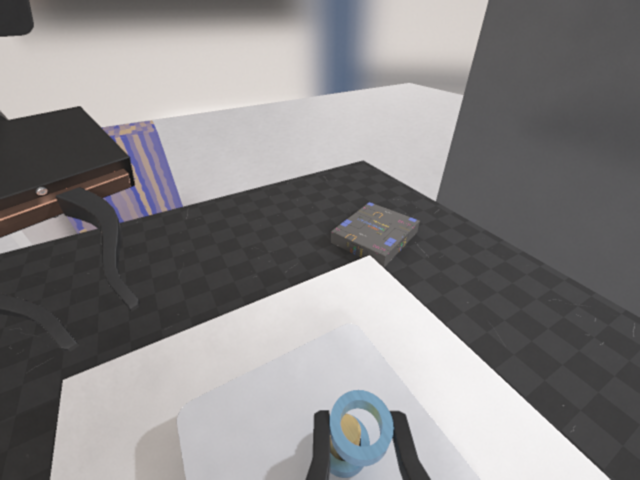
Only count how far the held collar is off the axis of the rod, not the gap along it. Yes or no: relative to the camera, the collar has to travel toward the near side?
No
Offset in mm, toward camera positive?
3.3 mm
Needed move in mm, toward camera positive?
-3.3 mm
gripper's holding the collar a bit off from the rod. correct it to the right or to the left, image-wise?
to the left
